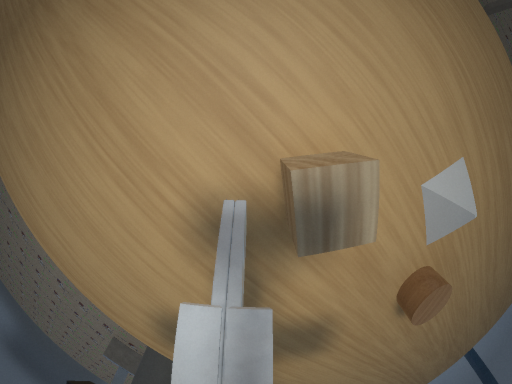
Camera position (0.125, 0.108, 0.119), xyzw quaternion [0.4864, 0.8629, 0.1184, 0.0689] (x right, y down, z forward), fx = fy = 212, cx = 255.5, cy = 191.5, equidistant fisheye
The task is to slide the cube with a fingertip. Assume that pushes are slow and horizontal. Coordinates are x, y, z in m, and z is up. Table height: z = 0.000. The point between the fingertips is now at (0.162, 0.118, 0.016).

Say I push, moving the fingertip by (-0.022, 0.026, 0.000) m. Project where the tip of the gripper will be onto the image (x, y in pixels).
(301, 198)

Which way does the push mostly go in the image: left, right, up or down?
right

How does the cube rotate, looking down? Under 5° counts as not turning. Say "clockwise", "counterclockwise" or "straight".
straight
